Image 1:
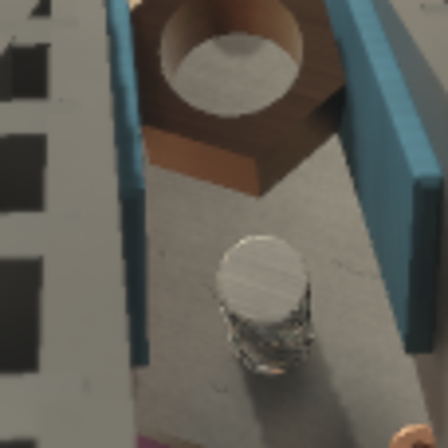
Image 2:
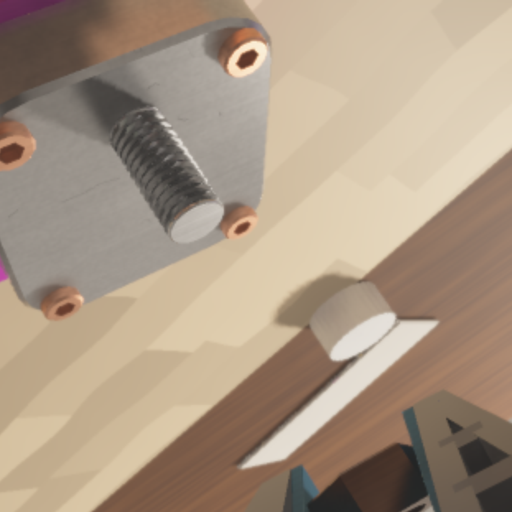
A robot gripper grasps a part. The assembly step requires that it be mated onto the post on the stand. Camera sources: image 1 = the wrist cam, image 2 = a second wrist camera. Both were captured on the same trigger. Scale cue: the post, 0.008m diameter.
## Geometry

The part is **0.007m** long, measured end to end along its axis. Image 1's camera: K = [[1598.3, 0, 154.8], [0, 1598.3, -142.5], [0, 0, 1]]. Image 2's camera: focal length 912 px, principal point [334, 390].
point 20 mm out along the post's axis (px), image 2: [280, 352]
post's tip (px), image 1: [263, 278]
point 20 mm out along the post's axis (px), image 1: [251, 193]
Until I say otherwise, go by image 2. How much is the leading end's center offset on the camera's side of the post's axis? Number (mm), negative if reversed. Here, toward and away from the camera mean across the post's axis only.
-0.2
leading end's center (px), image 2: [359, 474]
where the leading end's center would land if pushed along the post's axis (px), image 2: [197, 224]
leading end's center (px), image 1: [237, 94]
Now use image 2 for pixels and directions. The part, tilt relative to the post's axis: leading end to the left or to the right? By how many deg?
0°
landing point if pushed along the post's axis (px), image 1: [263, 276]
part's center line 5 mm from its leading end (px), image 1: [232, 61]
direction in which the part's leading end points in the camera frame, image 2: [-0.52, -0.81, 0.28]
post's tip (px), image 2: [197, 223]
